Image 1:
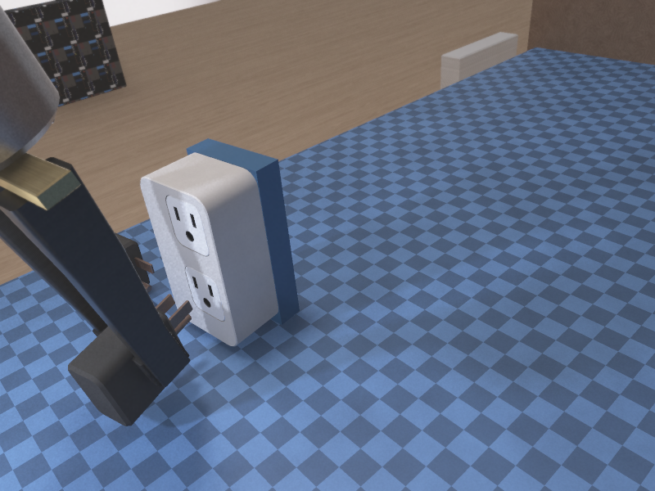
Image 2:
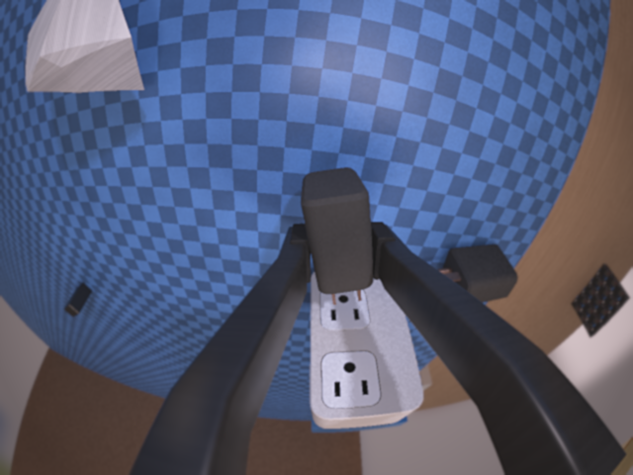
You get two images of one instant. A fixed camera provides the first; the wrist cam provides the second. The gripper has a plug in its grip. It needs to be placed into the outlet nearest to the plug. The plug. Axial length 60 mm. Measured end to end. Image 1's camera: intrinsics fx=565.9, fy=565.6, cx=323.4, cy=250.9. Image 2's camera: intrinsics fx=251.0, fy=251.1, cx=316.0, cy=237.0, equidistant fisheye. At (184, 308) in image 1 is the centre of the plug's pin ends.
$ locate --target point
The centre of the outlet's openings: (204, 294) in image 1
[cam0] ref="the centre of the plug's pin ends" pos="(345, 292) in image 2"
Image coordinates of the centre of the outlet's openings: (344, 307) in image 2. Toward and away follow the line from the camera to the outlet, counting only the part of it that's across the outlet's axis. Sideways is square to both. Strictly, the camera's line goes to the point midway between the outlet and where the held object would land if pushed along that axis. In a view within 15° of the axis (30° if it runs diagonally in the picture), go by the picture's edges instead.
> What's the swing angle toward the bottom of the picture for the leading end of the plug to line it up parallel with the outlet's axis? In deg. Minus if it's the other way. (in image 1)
+11
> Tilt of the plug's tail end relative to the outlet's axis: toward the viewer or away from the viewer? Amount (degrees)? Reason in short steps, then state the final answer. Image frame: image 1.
If it were straight, the plug would be seen about 67° from end-on
It's seen about 67° from end-on
Its tail end leans 67 - 67 = 0°
=> 0 deg
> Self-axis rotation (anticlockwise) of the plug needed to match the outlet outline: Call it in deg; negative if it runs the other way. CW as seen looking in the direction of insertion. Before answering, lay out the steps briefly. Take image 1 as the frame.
Across its leading end, its midline runs from (179, 296) to (190, 318)
Matched to the outlet, that would run from (179, 297) to (189, 318)
So it's rolled about 2° anticlockwise
=> -2
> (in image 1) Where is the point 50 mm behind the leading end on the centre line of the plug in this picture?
(114, 381)
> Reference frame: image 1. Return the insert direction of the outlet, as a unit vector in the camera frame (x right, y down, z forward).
[0.64, -0.48, 0.60]
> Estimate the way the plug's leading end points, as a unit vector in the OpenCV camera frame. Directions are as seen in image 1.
[0.51, -0.62, 0.59]
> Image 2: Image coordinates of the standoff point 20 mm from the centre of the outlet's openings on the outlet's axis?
(346, 284)
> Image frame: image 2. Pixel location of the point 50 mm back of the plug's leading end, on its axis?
(334, 204)
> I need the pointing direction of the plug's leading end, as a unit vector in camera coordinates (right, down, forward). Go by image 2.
[0.16, 0.85, 0.51]
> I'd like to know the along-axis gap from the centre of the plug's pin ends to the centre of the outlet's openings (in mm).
13.7 mm
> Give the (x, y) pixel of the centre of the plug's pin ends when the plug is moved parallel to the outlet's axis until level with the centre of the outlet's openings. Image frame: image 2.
(343, 307)
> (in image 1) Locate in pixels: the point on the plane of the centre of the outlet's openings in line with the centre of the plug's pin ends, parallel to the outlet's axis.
(205, 294)
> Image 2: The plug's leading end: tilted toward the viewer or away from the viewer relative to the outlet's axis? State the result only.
toward
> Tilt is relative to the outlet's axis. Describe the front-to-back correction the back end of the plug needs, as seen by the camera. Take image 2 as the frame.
Leaning toward the camera
